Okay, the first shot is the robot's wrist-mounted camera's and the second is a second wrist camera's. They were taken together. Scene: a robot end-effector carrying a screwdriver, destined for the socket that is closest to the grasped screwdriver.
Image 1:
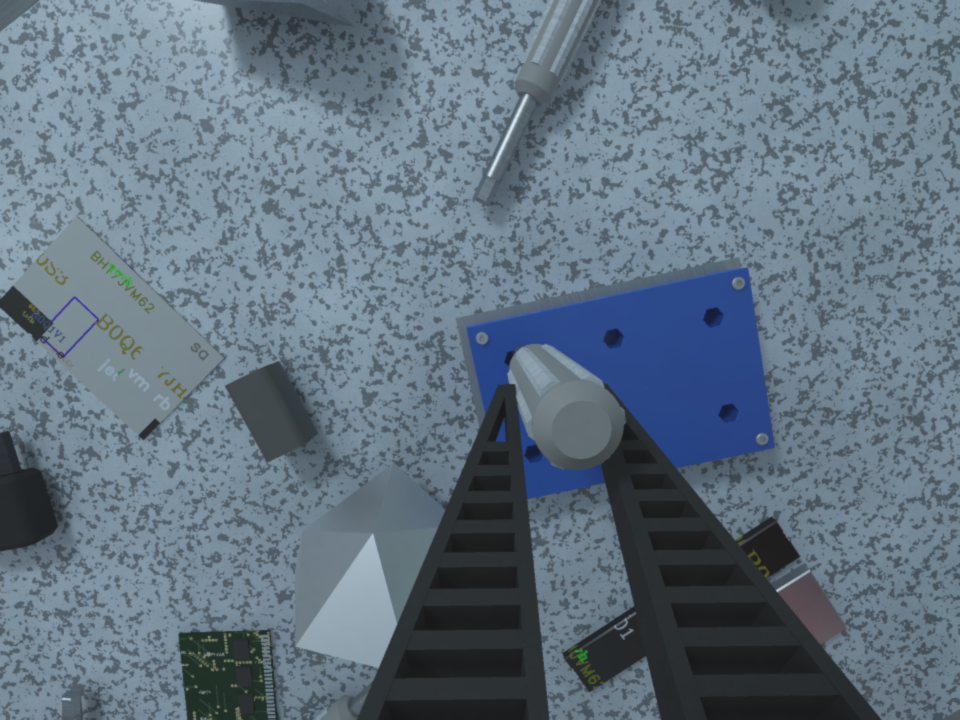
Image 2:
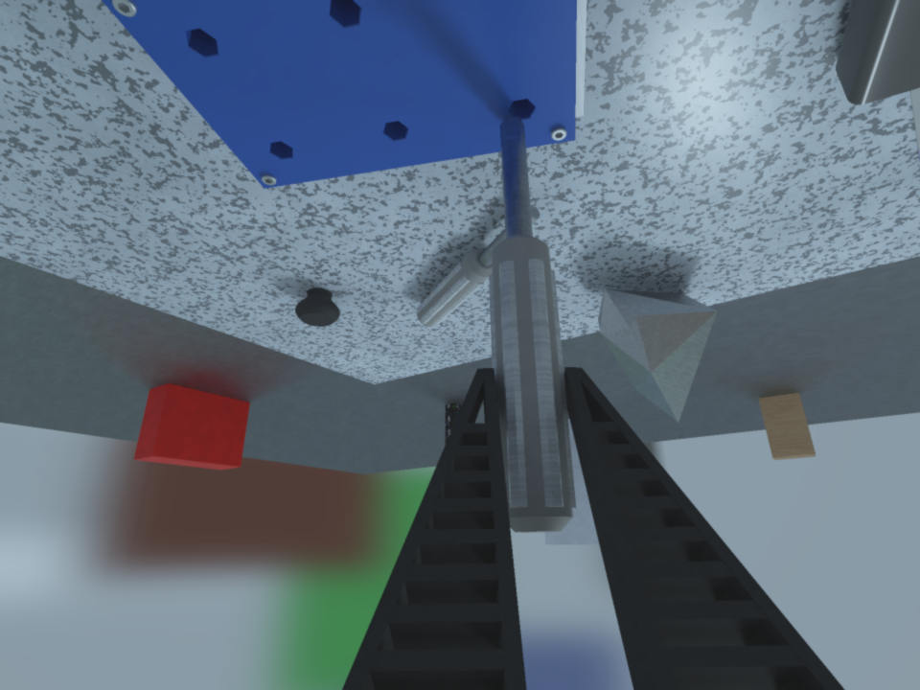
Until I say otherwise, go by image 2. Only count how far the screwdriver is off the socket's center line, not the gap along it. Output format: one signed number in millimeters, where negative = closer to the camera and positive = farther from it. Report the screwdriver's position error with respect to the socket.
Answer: 2.7
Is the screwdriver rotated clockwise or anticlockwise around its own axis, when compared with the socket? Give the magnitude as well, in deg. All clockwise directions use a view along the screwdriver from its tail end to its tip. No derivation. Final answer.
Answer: clockwise, 12 deg
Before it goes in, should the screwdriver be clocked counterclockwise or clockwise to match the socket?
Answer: counterclockwise
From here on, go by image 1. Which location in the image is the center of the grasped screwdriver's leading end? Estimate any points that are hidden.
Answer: (522, 353)
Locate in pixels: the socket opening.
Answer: (514, 360)
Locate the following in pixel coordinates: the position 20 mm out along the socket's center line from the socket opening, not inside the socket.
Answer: (518, 366)
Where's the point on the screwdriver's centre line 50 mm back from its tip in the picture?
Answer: (535, 370)
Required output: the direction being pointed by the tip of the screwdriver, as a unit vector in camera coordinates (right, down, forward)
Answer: [0.00, -0.12, 0.99]
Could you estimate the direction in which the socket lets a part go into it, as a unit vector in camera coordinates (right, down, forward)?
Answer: [0.00, -0.12, 0.99]
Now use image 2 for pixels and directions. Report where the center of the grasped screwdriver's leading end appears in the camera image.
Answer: (511, 123)
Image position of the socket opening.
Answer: (521, 110)
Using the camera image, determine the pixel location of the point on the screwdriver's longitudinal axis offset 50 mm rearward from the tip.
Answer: (520, 259)
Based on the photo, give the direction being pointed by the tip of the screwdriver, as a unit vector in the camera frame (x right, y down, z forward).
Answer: [-0.01, -0.93, 0.37]
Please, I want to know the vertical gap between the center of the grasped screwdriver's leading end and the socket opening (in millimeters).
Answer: 2.5 mm
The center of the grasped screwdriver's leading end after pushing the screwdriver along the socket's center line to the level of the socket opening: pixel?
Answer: (511, 117)
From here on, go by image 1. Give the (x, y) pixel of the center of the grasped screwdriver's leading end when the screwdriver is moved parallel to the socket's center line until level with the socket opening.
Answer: (521, 352)
